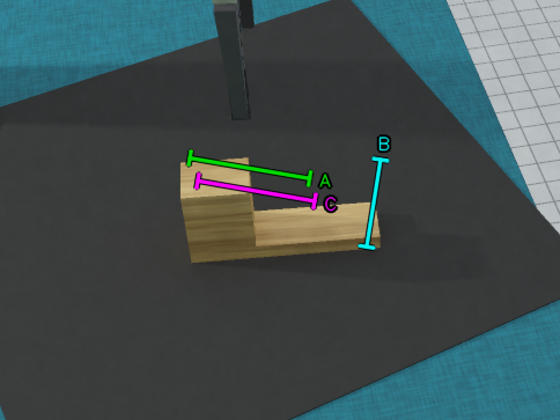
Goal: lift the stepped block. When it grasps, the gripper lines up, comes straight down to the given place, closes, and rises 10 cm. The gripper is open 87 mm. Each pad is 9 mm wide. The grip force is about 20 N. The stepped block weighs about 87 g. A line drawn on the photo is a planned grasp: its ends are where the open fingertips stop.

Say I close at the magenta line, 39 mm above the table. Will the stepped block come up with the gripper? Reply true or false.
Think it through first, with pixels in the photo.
Open fingertips: [197, 180] and [314, 201]
Way in: clear.
The fingers overlap it by 27 mm from their tips.
They meet a corner or a slope.
That's too steep for friction to hold.
Answer: false
